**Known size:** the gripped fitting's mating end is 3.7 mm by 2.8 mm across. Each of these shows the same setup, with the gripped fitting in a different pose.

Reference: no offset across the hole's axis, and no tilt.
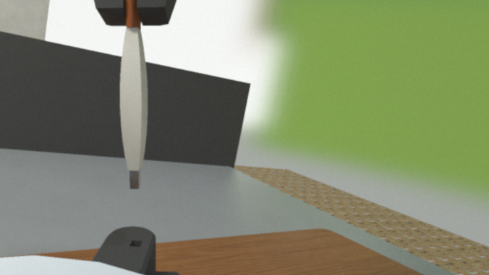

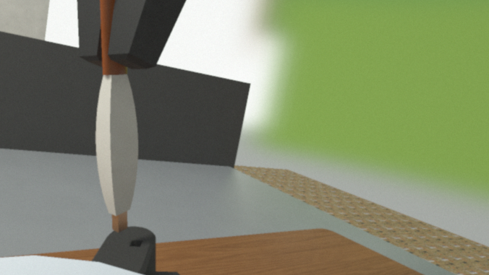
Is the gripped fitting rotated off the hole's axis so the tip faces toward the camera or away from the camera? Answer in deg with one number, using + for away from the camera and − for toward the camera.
5
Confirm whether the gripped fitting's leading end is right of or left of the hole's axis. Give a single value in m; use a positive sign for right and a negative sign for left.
-0.005
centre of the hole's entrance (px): (136, 243)
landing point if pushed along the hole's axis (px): (120, 245)

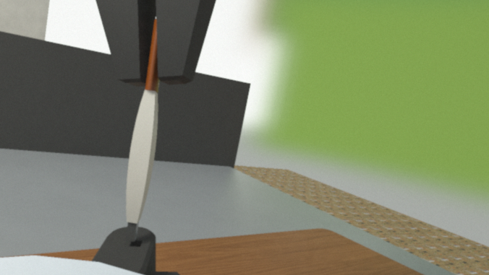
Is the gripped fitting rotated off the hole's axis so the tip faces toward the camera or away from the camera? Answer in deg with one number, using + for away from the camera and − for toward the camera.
-7
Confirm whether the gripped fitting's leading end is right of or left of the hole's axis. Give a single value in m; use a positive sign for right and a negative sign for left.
-0.002
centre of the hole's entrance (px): (136, 243)
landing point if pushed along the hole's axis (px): (131, 243)

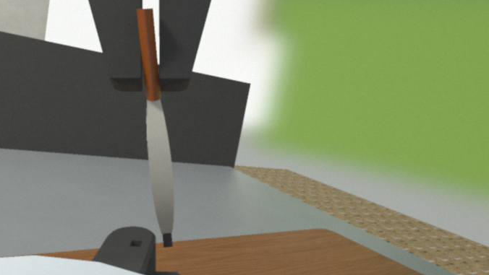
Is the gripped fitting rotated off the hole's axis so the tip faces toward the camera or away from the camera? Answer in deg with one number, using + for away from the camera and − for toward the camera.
12
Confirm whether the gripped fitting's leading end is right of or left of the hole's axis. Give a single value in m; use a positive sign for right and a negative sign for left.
0.010
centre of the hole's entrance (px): (136, 243)
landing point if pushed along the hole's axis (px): (167, 245)

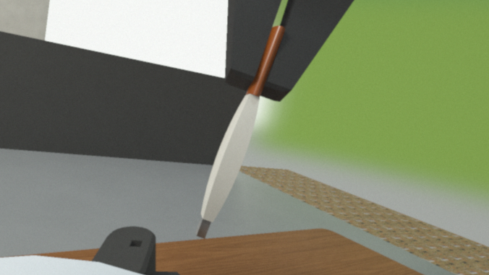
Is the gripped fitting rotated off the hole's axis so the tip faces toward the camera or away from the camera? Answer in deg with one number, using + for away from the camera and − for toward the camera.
-6
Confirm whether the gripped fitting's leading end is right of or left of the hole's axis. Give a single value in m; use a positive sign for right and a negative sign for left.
0.020
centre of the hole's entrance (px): (136, 243)
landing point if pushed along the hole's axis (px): (199, 242)

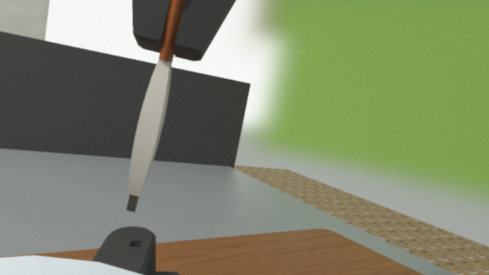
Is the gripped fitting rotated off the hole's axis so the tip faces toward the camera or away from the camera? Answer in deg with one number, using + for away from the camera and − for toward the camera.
8
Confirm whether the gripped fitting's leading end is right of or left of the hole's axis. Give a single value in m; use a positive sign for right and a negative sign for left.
-0.001
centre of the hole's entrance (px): (136, 243)
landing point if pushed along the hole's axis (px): (132, 241)

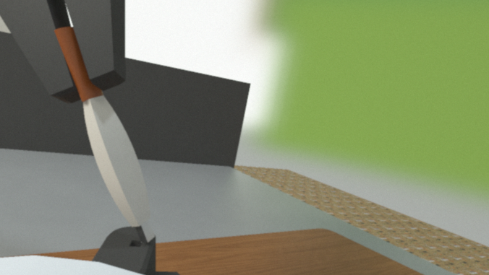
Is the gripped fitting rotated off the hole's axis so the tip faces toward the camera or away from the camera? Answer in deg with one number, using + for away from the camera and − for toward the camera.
-5
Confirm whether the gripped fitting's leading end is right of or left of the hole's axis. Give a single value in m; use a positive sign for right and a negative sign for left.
0.004
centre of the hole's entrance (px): (136, 243)
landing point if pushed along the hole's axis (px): (148, 243)

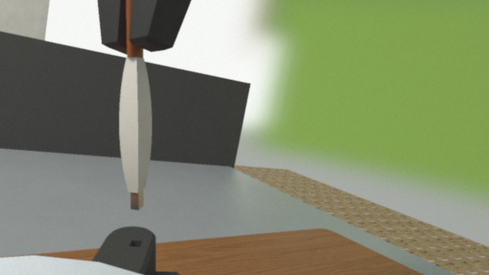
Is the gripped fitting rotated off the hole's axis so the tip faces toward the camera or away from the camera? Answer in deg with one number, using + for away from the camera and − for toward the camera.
0
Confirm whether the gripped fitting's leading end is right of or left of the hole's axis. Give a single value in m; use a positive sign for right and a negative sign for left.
0.000
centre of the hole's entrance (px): (136, 243)
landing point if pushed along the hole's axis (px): (137, 238)
